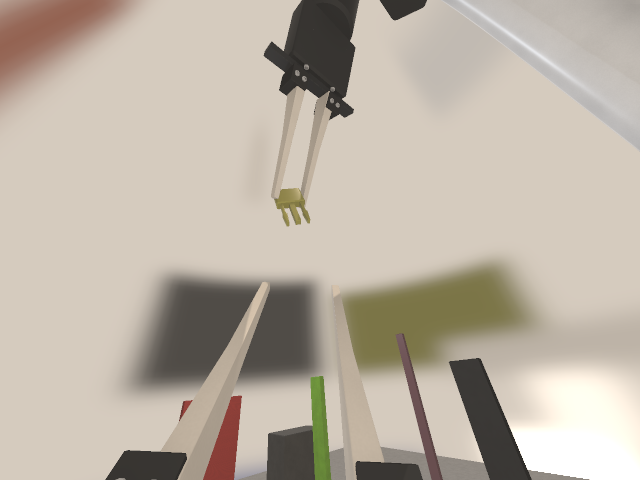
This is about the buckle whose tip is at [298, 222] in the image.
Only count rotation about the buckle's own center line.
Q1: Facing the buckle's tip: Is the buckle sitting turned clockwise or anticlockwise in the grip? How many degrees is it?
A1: 30° anticlockwise
